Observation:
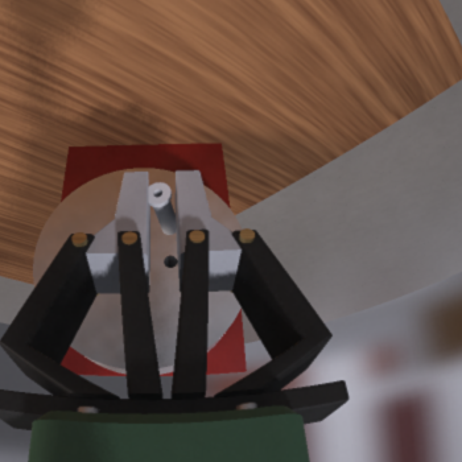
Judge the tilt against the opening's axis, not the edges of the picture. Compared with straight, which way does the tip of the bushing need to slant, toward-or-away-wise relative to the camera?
Away from the camera

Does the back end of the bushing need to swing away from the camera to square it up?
No

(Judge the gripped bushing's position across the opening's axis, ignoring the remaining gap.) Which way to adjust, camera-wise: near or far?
Far.

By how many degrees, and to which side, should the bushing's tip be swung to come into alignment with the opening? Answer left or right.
11 degrees, left

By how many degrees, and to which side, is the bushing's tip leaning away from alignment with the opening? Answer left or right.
11 degrees, right

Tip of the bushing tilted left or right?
Right
